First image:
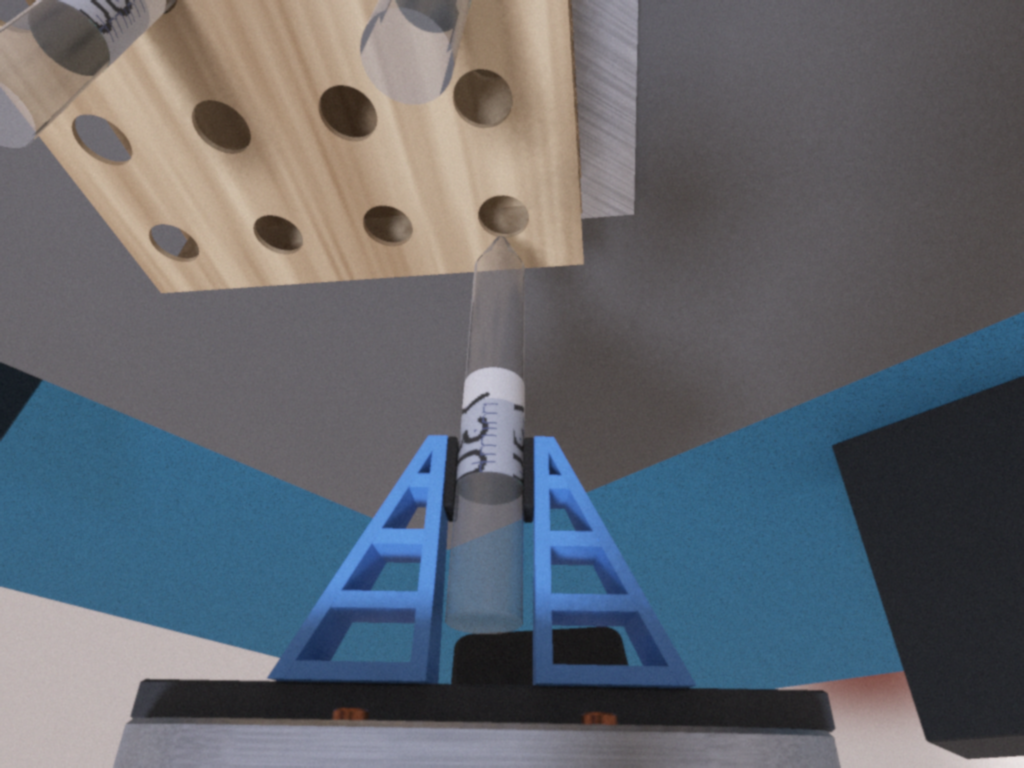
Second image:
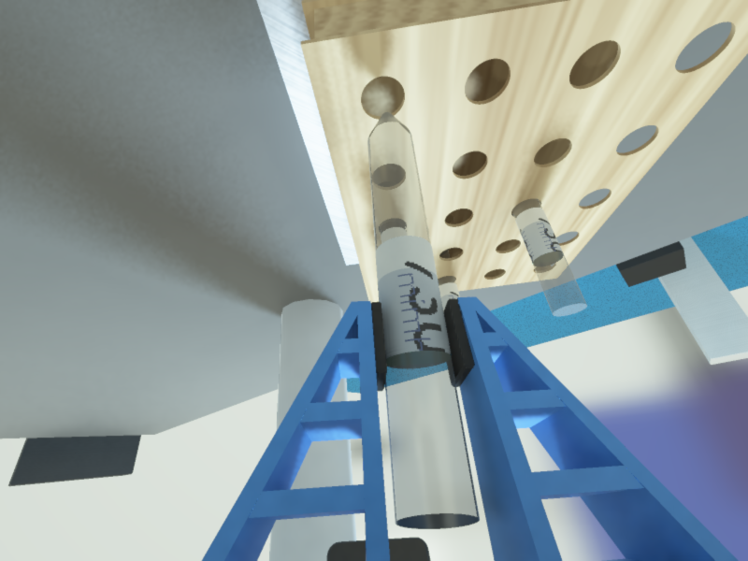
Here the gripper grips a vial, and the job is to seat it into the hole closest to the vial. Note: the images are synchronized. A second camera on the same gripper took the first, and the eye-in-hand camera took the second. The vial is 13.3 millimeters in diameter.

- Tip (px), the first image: (500, 240)
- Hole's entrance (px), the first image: (503, 217)
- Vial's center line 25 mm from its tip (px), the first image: (498, 304)
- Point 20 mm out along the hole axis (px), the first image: (498, 263)
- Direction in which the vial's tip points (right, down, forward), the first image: [0.02, -0.78, 0.63]
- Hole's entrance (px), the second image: (382, 99)
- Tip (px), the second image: (386, 116)
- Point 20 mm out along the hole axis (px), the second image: (390, 139)
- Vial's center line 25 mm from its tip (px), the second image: (393, 174)
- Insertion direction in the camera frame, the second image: [-0.10, -0.87, 0.48]
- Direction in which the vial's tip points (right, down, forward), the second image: [-0.06, -0.87, 0.48]
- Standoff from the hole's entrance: 10.0 mm
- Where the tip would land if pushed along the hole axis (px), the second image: (383, 97)
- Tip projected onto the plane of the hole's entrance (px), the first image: (503, 218)
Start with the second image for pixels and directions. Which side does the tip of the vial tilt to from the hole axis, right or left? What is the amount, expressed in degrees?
2 deg right
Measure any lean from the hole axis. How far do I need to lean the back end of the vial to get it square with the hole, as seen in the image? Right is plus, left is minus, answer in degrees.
2°
